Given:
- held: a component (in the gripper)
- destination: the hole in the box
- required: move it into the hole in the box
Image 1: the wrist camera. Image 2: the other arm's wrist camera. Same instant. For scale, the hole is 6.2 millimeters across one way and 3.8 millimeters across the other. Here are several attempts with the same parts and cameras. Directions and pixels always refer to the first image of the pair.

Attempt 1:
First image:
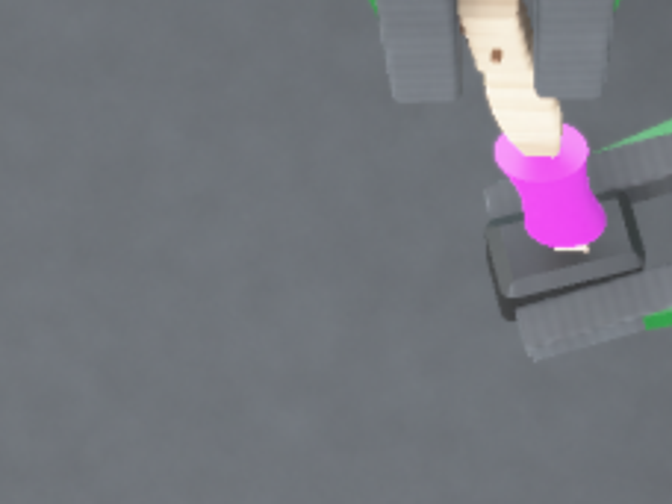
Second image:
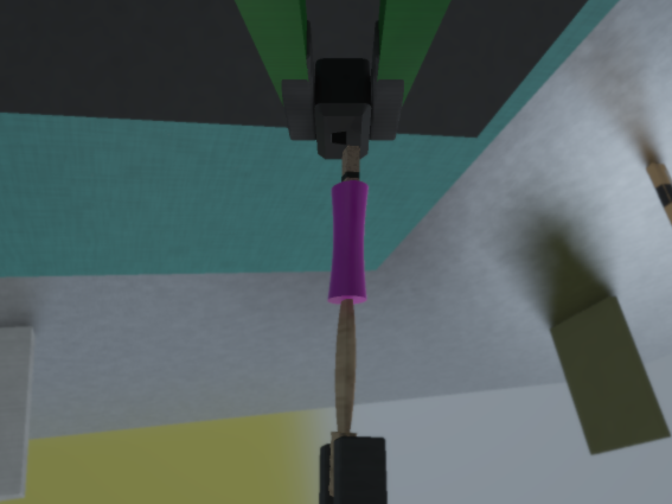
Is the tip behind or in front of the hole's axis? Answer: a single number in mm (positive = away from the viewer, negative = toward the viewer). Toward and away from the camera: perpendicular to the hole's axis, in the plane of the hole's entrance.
-2.8

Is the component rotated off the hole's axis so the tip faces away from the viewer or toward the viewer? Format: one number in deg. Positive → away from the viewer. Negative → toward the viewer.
2

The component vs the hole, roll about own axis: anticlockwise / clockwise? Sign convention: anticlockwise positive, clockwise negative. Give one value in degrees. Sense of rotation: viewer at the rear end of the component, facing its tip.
-20

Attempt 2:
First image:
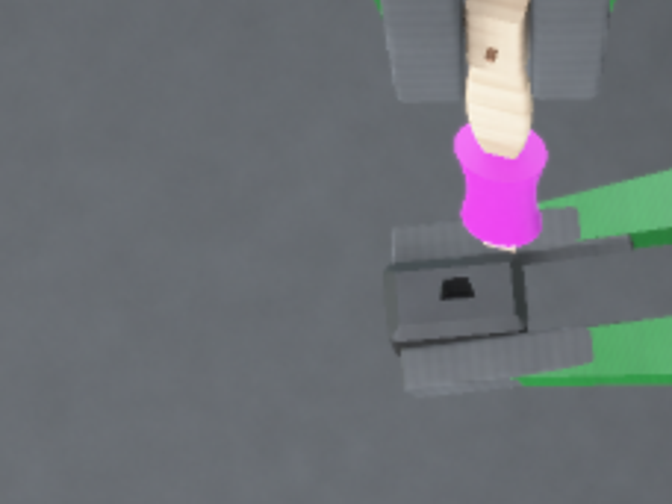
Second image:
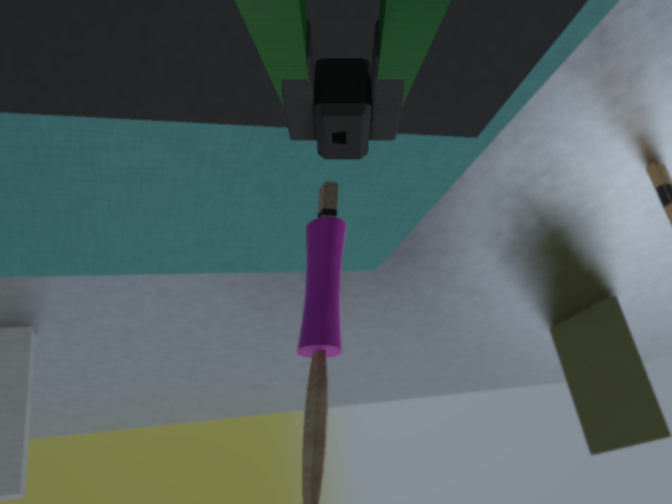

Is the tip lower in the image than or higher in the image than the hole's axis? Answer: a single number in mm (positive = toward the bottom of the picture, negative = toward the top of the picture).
-3.1

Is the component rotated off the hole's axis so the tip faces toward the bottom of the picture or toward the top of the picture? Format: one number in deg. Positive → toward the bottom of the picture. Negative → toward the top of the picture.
2

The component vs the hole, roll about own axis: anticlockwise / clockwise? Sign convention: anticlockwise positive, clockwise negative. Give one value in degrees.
-20

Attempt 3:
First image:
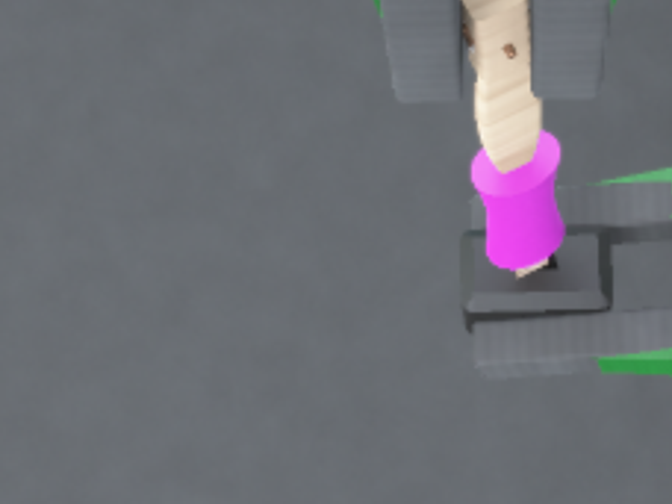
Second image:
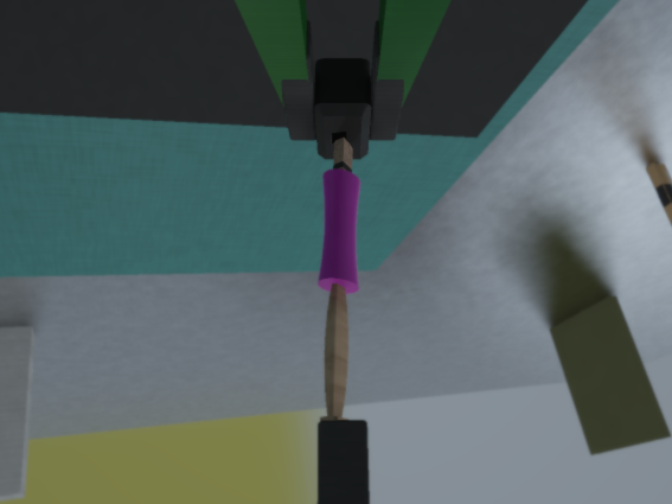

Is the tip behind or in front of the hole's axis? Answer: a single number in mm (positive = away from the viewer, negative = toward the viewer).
-1.1

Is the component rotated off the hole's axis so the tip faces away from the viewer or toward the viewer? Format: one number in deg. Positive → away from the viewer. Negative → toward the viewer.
-1

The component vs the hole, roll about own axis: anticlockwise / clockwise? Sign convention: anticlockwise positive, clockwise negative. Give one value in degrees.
26

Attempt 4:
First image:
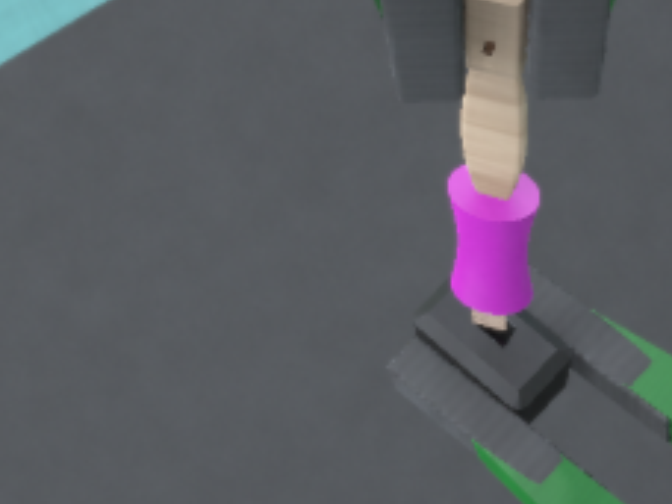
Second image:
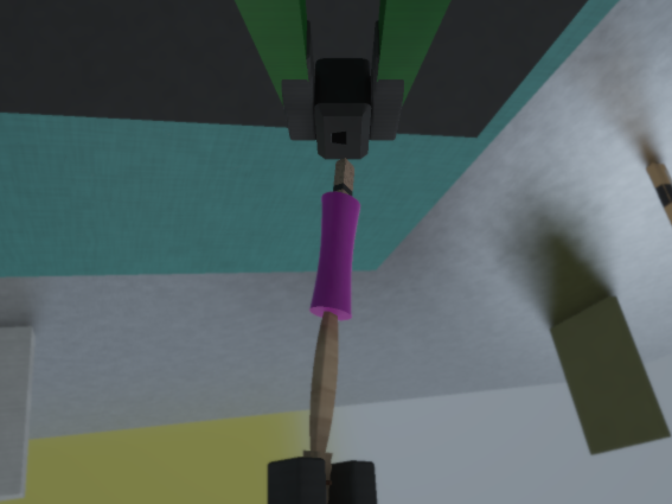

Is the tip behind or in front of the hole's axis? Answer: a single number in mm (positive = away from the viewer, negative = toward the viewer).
-1.1

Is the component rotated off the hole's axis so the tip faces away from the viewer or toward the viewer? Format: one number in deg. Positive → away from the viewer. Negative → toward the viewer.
-6

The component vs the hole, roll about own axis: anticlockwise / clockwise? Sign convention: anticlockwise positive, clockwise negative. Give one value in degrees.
26
